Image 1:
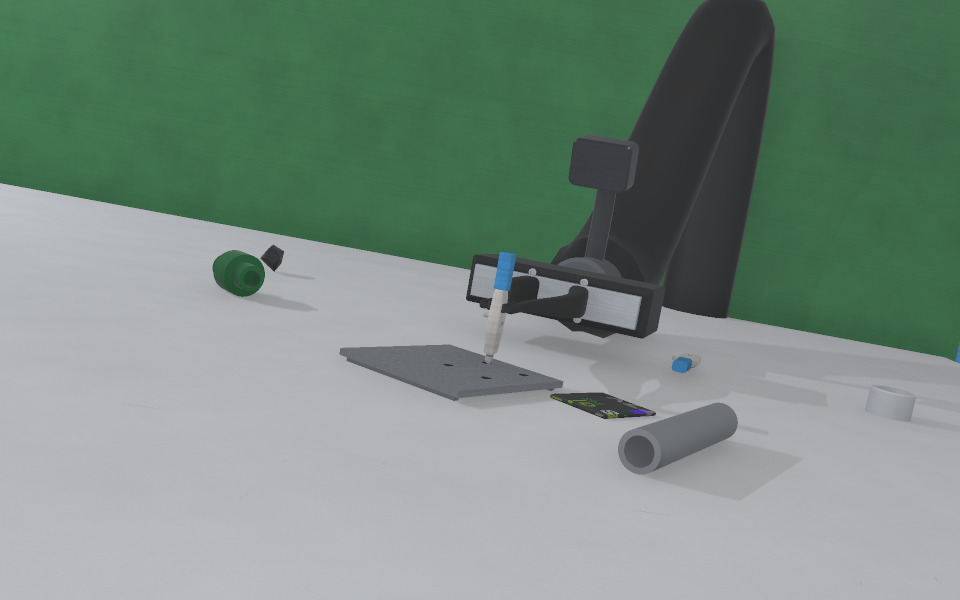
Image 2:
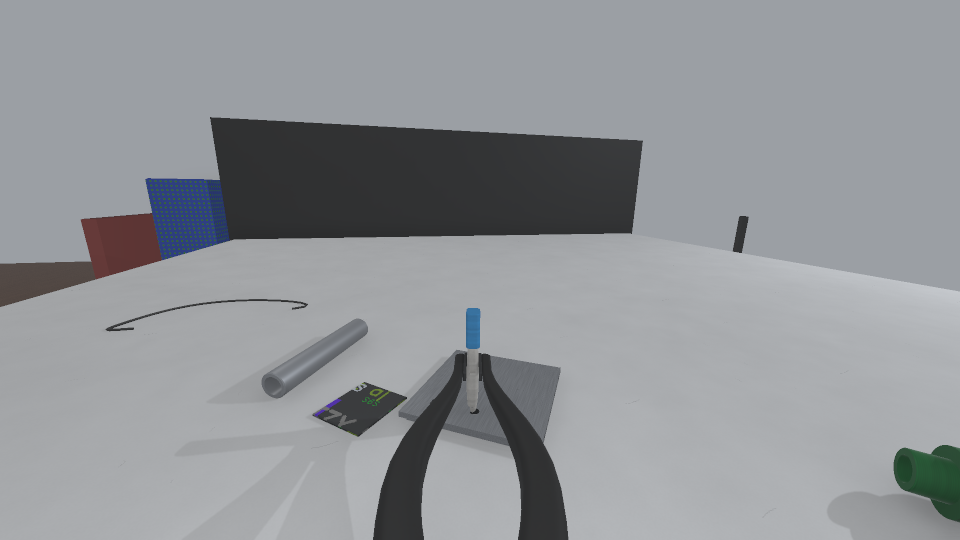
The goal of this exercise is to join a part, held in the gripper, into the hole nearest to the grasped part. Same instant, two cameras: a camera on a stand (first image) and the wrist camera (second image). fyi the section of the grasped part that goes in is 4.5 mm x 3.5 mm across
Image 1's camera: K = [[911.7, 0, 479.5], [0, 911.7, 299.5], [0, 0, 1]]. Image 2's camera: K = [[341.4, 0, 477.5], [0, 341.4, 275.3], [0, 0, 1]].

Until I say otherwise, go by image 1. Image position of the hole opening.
x=486, y=363
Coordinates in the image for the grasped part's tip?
x=488, y=363
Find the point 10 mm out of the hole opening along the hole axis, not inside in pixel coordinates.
x=490, y=344
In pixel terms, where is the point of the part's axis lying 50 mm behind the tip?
x=505, y=268
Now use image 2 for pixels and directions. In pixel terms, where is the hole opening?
x=474, y=411
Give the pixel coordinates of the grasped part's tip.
x=472, y=410
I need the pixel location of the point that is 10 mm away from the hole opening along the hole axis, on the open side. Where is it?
x=474, y=395
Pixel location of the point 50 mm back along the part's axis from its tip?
x=473, y=325
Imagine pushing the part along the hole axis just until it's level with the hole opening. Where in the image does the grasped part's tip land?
x=472, y=411
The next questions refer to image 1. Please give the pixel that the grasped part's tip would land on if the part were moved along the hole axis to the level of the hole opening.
x=488, y=363
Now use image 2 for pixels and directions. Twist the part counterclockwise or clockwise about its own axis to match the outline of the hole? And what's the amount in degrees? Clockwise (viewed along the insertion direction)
Unclear from this view: somewhere between 25° clockwise and 21° counterclockwise. A closer look or another angle would help.
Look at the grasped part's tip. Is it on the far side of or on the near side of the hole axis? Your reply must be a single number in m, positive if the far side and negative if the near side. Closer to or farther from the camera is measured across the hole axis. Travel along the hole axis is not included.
+0.0003
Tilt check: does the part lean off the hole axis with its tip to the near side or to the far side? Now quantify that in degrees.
0°
